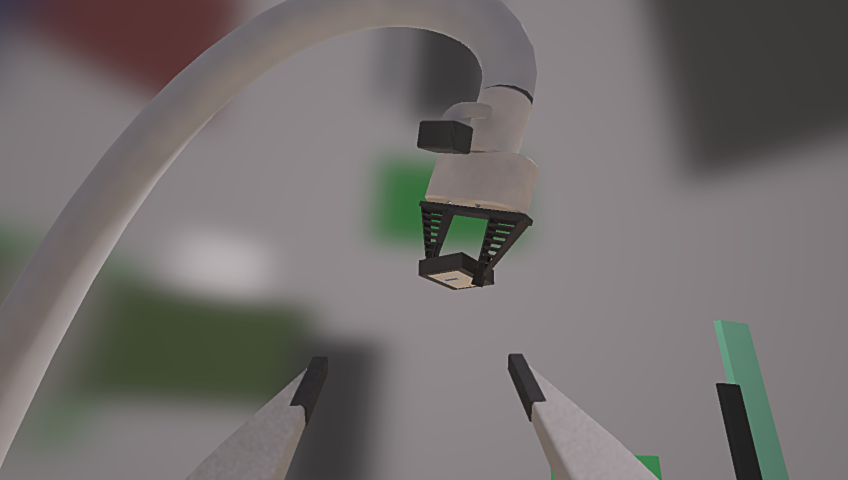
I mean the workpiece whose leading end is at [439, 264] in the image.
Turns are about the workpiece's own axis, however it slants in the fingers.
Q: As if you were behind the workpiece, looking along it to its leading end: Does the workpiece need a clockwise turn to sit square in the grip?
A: no
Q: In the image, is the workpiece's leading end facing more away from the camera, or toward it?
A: toward
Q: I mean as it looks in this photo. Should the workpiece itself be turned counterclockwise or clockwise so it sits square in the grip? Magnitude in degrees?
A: 20.7° clockwise
